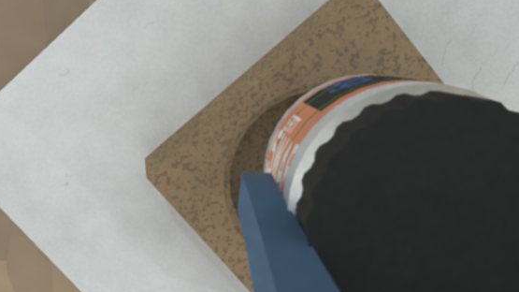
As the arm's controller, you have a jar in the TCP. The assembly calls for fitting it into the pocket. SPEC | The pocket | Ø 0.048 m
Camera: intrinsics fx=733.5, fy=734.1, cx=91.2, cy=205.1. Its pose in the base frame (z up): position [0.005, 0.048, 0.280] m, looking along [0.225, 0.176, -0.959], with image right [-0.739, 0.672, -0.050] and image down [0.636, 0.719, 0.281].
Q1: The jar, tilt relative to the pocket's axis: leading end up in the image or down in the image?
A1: down
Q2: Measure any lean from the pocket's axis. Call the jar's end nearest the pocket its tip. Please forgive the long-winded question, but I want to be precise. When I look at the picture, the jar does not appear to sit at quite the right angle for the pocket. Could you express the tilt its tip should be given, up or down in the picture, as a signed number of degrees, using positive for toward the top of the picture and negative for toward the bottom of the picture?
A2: +4°
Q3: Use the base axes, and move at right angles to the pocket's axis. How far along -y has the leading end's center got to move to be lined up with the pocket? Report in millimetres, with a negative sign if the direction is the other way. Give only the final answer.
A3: -2.9
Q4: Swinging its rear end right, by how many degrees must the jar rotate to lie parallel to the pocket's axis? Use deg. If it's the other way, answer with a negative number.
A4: 5
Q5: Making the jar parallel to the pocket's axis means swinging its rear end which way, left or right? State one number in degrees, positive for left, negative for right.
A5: -5
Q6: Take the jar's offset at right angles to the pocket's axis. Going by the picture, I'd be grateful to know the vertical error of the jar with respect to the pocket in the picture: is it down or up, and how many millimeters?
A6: Up, 7.6 mm
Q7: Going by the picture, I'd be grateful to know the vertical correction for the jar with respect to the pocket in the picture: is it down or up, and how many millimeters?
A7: Down, 7.6 mm
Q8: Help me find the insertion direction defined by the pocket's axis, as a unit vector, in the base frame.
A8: [0.00, 0.00, -1.00]
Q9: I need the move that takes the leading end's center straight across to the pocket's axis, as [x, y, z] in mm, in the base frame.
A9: [8.1, 2.9, 0.0]
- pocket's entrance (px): (320, 180)
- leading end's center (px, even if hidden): (358, 168)
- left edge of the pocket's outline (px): (230, 179)
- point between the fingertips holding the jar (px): (380, 188)
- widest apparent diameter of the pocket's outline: 185 px
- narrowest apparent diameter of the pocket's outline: 168 px
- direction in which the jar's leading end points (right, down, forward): [0.13, -0.21, 0.97]
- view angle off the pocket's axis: 20°
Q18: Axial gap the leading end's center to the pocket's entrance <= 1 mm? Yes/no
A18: no
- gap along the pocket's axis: 17.4 mm
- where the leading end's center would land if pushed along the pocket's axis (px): (338, 152)
